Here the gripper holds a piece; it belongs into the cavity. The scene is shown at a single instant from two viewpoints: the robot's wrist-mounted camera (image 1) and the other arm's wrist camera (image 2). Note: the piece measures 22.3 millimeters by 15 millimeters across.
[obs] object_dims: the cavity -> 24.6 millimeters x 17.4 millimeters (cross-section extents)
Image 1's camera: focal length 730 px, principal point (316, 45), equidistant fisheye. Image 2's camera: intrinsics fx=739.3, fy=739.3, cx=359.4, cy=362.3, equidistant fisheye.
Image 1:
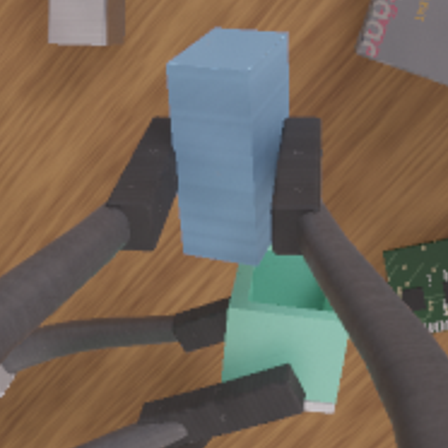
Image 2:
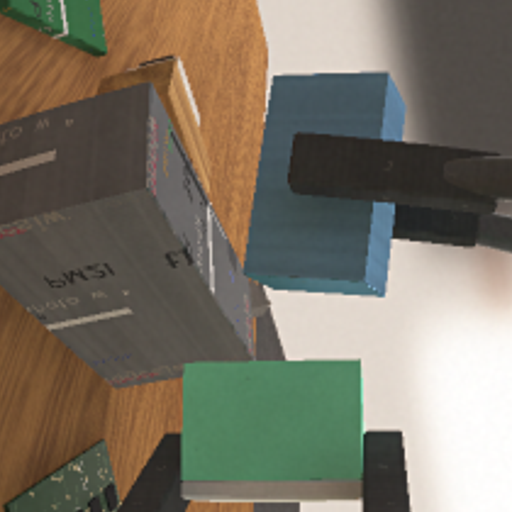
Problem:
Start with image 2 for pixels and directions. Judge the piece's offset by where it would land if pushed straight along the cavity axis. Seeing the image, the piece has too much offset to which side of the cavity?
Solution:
The right
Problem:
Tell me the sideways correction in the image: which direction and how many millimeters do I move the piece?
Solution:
Left, 7 mm
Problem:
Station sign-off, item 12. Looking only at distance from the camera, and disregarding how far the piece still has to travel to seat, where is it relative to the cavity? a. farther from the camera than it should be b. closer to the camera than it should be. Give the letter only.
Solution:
b
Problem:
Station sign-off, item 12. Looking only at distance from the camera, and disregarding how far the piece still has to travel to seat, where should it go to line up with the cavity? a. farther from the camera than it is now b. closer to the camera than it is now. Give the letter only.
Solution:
a
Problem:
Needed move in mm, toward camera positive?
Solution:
-13 mm
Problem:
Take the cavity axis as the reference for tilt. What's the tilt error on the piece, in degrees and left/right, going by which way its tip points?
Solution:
7° left
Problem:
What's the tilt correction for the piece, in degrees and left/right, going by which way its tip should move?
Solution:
7° right
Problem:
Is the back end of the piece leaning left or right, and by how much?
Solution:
Right, 7°
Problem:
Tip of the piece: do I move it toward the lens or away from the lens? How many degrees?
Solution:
Toward the lens, 9°
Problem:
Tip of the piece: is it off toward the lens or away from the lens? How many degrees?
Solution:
Away from the lens, 9°
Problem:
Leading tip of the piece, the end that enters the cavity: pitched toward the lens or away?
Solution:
Away
